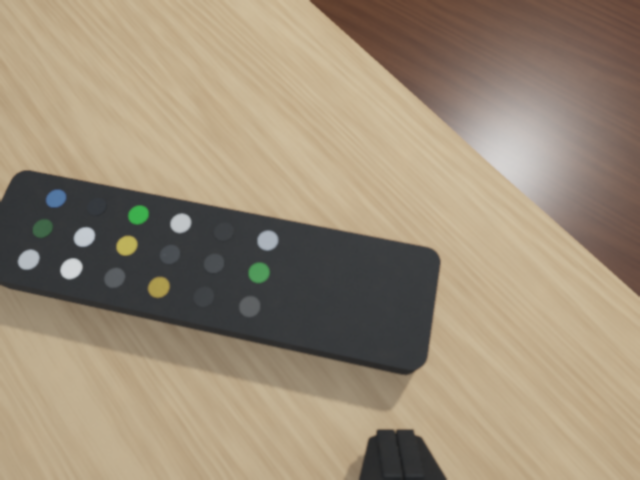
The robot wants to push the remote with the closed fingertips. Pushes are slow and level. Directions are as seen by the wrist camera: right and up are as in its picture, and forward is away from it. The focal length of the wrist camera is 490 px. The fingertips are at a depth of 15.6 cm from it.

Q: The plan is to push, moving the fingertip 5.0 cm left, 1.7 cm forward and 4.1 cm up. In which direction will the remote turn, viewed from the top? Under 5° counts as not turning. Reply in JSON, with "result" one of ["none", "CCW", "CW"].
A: {"result": "CCW"}

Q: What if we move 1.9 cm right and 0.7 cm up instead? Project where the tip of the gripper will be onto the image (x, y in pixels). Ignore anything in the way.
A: (455, 419)

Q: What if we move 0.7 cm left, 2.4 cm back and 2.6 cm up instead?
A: (383, 381)

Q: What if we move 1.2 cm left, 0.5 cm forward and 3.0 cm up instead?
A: (356, 344)
